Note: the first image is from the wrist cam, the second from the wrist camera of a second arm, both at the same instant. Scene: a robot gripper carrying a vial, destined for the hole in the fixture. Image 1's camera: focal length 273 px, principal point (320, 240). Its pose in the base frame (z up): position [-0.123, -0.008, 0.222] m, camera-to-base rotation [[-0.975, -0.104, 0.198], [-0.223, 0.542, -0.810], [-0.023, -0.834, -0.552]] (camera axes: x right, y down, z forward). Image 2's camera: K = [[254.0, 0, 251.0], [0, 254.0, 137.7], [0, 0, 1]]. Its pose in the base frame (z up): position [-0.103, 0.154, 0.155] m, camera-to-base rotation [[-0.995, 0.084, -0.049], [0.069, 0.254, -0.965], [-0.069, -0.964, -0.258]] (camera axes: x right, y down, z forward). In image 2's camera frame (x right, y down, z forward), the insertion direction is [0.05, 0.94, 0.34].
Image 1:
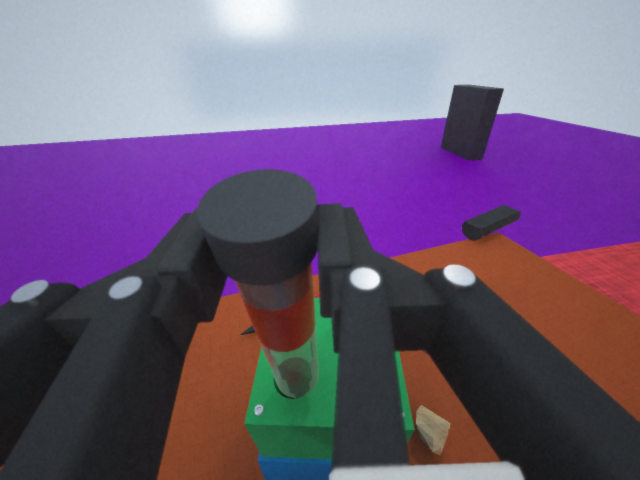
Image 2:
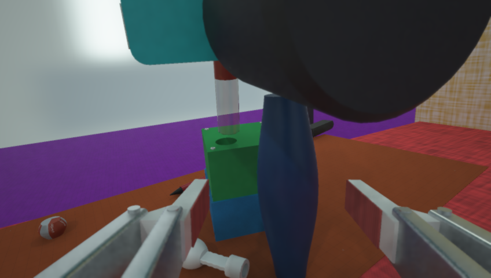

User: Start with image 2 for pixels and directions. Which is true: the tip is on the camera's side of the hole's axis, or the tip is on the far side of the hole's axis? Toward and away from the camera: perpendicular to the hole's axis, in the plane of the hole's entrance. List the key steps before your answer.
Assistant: Image 2: tip at (229, 130), hole at (226, 141)
Image 1: tip at (297, 374), hole at (294, 376)
Let g be the gap along the axis, d the offset away from image 2's camera, and s the offset to the right in image 2
s ≈ 3.5 mm
In image 2 it looks 9.2 mm out along the axis: 0.94 g + 0.34 d = 9.2
In image 1 it looks 0.5 mm out along the axis: 0.43 g + 0.82 d - 0.38 s = 0.5
Solving: g = 11.1 mm, d = -3.6 mm
So: Camera's side
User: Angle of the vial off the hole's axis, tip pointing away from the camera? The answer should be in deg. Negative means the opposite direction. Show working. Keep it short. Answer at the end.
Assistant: If it were straight, the vial would be seen about 72° from end-on
It's seen about 65° from end-on
Its rear end leans 72 - 65 = 7° towards the camera, so its tip points away from the camera
So: 7
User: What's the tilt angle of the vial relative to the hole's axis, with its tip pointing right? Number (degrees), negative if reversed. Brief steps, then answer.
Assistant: Tip at (229, 130)
50 mm back along its center line: (226, 76)
If it were straight, that would be at (224, 75)
The difference has a component of 1.6 px right
At about 1.2 px/mm, that's 1.6 / 1.2 = 1.3 mm
Its rear end leans asin(1.3 / 50) = 1° that way, so its tip points left
So: -1
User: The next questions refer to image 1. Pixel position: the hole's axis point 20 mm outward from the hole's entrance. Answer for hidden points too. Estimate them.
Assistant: (290, 355)
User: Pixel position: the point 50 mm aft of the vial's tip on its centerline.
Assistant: (285, 320)
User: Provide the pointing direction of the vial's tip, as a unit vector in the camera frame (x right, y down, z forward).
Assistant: [0.02, 0.70, 0.71]
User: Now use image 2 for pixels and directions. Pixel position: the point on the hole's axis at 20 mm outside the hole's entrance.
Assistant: (224, 120)
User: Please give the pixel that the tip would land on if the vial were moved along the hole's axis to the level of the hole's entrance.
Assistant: (230, 142)
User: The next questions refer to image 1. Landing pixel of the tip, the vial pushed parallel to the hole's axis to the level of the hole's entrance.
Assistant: (299, 385)
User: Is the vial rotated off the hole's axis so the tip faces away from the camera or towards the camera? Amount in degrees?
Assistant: Away, 7°
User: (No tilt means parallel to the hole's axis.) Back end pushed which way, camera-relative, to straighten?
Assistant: Away from the camera.
